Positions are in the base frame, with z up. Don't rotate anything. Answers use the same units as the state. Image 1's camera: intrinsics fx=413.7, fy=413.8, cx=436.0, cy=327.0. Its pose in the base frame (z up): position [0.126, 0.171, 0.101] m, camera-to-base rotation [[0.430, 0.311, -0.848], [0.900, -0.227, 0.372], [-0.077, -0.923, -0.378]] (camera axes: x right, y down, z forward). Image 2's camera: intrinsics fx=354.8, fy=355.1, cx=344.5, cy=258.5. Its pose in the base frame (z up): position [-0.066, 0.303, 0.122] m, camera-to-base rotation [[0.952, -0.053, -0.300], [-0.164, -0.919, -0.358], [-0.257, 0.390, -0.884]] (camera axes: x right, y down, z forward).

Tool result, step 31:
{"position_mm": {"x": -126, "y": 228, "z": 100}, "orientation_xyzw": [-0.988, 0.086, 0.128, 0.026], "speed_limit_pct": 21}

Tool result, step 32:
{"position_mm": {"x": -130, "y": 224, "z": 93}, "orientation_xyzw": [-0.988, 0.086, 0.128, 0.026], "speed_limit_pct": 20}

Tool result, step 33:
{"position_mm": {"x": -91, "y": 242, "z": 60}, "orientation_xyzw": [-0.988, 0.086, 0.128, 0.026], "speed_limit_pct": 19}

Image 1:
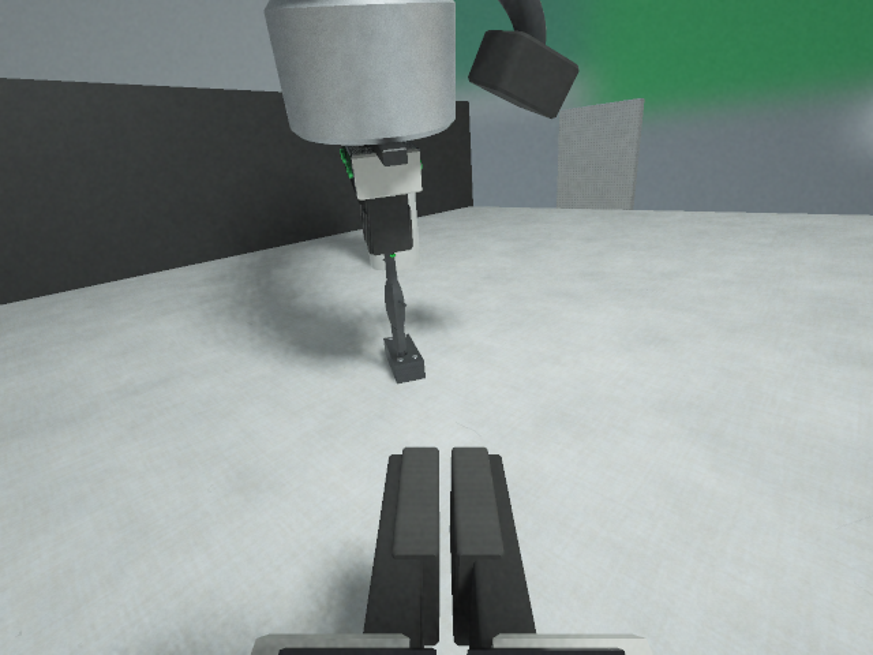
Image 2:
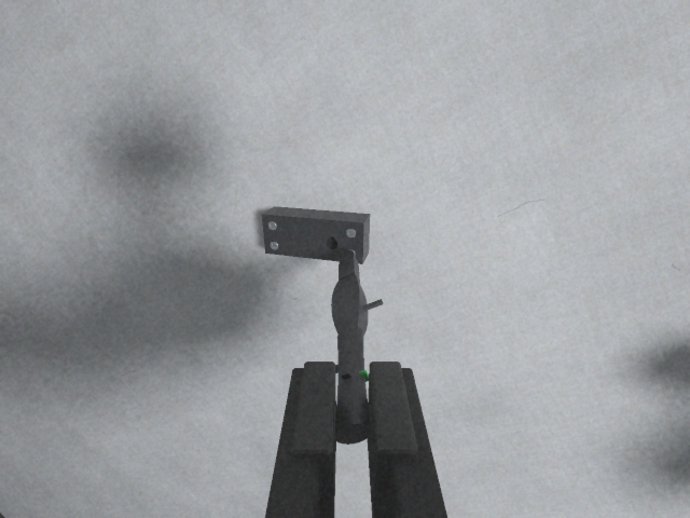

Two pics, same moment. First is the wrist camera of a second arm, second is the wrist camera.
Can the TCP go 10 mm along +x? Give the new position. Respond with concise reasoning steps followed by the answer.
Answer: Now at {"x": -91, "y": 242, "z": 60}
Move by {"x": 10, "y": 0, "z": 0}
x: -91 + 10 = -81
y: 242 + 0 = 242
z: 60 + 0 = 60
=> {"x": -81, "y": 242, "z": 60}
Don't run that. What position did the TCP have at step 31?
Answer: {"x": -126, "y": 228, "z": 100}
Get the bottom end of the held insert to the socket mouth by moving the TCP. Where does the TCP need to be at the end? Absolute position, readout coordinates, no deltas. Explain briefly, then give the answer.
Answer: Now at {"x": -91, "y": 242, "z": 60}
Move by {"x": -8, "y": 4, "z": -4}
x: -91 - 8 = -99
y: 242 + 4 = 246
z: 60 - 4 = 56
=> {"x": -99, "y": 246, "z": 56}
